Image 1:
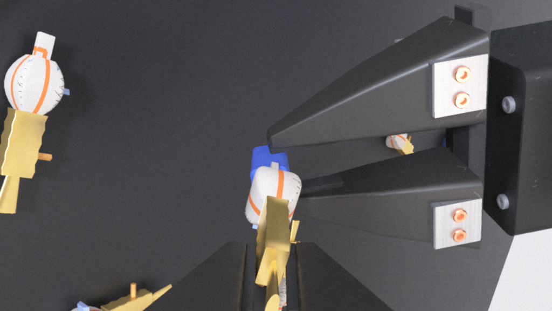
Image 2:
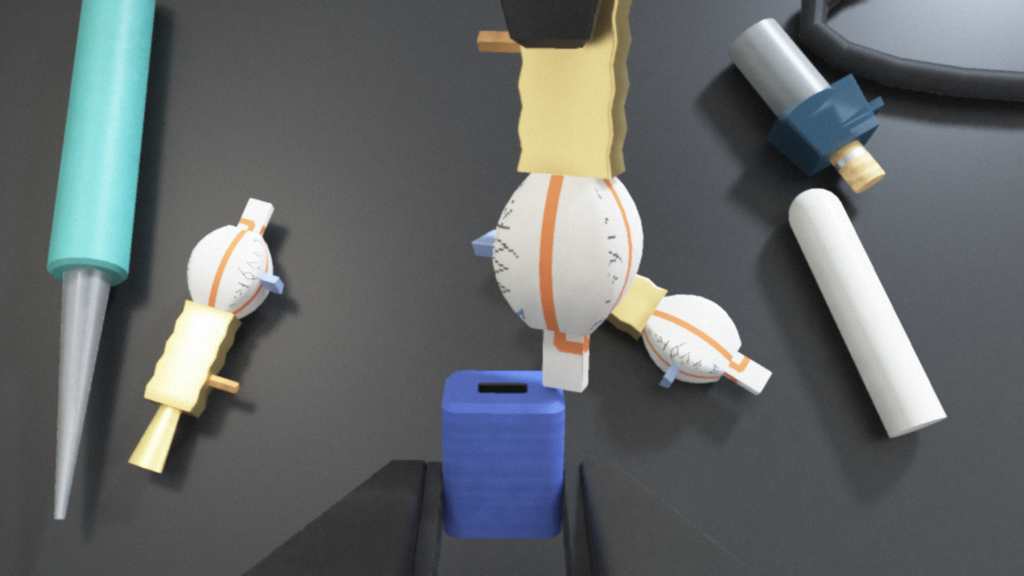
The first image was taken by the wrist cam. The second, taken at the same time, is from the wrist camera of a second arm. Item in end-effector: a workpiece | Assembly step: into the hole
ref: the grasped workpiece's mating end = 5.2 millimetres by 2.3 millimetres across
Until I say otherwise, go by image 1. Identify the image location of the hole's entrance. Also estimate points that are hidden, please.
[272, 189]

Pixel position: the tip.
[273, 169]

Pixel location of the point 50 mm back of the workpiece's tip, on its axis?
[272, 272]

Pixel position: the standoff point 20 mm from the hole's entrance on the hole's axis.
[272, 224]

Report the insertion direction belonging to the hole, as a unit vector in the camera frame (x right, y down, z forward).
[0.01, -0.44, 0.90]

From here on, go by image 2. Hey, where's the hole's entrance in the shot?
[502, 387]

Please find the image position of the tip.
[564, 385]

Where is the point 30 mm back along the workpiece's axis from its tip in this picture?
[572, 141]

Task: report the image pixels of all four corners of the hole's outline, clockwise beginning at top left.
[480, 383], [525, 383], [525, 392], [479, 392]

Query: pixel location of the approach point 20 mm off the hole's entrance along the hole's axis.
[503, 231]

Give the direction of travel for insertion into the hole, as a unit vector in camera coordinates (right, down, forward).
[-0.01, 0.95, 0.31]

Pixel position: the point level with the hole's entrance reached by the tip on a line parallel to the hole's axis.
[564, 392]

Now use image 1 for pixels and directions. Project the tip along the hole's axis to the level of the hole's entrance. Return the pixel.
[273, 168]

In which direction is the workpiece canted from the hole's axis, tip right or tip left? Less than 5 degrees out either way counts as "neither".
neither

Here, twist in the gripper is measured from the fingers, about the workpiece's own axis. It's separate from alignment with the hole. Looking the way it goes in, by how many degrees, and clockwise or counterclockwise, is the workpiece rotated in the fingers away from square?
It's rotated 13.8° clockwise away from square.

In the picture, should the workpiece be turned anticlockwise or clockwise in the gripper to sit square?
anticlockwise

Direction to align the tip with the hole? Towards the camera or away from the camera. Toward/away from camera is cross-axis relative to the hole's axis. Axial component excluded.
Away

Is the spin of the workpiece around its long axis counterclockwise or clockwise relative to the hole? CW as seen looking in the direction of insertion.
Clockwise
